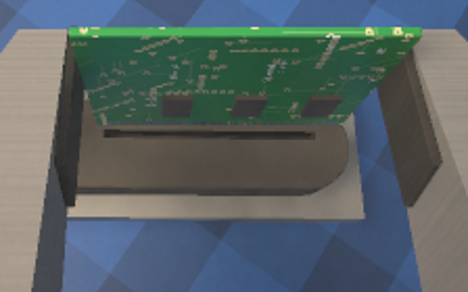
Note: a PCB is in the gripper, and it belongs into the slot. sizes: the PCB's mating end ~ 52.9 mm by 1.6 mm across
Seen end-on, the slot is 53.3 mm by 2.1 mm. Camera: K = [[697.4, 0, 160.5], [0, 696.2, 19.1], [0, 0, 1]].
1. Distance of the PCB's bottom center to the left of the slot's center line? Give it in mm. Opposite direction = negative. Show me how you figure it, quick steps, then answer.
Bottom at (219, 122), slot at (209, 134)
Gap along the axis ≈ 23.9 mm
Pushed straight in, it lands at (207, 145)
Its miss has a component of 2.8 px to the left
Scale that way ≈ 3.99 px/mm
Offset = 2.8 / 3.99 = 0.7 mm
So: 0.7

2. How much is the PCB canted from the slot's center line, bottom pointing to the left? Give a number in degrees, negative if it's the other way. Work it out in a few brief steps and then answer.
Bottom at (219, 122)
50 mm back along its center line: (244, 35)
If it were straight, that would be at (259, 40)
The difference has a component of 15.2 px to the left
At about 6.56 px/mm, that's 15.2 / 6.56 = 2.3 mm
Its upper end leans asin(2.3 / 50) = 3° that way, so its bottom points to the right
So: -3

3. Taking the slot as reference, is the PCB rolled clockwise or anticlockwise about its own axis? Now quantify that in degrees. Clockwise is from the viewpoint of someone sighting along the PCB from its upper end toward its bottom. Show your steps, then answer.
Across its bottom, its midline runs from (100, 122) to (337, 121)
Matched to the slot, that would run from (100, 122) to (337, 122)
So it's rolled about 0°
So: 0 deg

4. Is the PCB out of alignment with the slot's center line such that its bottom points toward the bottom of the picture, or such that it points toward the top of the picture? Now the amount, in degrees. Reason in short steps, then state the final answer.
Bottom at (219, 122)
50 mm back along its center line: (244, 35)
If it were straight, that would be at (259, 40)
The difference has a component of 5.0 px toward the top of the picture
At about 6.17 px/mm, that's 5.0 / 6.17 = 0.8 mm
Its upper end leans asin(0.8 / 50) = 1° that way, so its bottom points toward the bottom of the picture
So: Down, 1 deg

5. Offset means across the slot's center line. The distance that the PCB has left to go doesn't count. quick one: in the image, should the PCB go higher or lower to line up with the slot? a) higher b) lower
a

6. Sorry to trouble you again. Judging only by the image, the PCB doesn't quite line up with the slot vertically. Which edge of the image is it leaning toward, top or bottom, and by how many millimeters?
Bottom, 2.7 mm

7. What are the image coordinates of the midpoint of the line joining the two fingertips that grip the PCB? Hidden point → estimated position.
(233, 52)

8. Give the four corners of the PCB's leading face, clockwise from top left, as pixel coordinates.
(100, 118), (337, 118), (338, 125), (100, 125)

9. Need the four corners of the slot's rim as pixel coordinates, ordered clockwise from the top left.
(104, 129), (313, 132), (314, 140), (103, 137)

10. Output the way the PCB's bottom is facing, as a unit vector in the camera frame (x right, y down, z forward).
[0.00, 0.40, 0.92]

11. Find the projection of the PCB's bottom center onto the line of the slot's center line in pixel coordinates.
(221, 109)
